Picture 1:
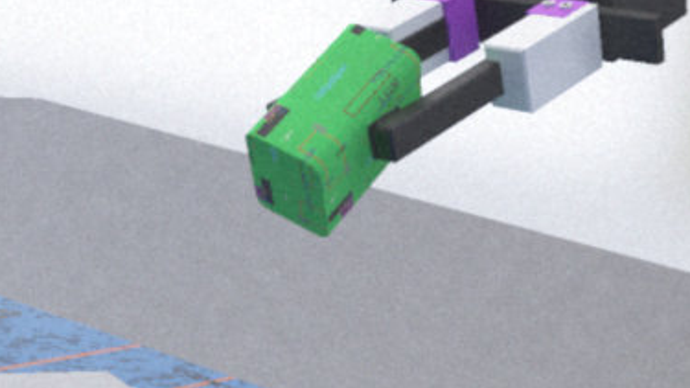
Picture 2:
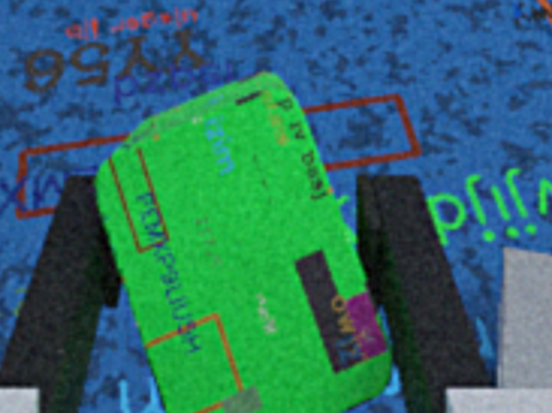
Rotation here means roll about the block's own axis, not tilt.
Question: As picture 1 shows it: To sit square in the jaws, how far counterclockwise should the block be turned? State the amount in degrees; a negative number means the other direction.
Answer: 21.3
